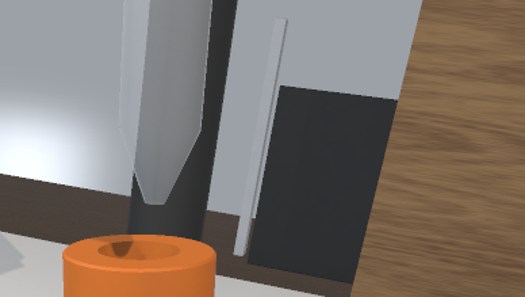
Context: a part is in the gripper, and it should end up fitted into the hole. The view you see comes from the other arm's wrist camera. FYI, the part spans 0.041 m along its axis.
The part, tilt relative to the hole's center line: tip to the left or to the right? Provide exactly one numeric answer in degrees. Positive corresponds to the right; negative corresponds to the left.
-3
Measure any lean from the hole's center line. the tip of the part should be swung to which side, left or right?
right
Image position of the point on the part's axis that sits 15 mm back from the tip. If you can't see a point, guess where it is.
(161, 97)
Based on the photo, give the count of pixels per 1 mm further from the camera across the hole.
1.4
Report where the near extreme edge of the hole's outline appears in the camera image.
(138, 260)
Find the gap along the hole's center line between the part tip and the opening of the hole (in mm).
8
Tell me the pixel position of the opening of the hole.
(139, 250)
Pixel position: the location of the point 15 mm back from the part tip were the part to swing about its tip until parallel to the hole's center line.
(156, 97)
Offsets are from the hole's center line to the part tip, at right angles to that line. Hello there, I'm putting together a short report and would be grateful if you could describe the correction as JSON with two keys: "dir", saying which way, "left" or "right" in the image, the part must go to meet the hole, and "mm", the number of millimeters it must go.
{"dir": "left", "mm": 2}
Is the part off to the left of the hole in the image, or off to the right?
It's off to the right.
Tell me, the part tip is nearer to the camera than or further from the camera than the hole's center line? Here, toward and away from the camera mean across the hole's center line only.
Nearer
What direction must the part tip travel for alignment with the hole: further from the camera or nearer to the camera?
Further
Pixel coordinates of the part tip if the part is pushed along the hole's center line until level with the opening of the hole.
(153, 257)
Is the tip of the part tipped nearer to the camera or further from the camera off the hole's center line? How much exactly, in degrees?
2 degrees further
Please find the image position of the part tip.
(154, 202)
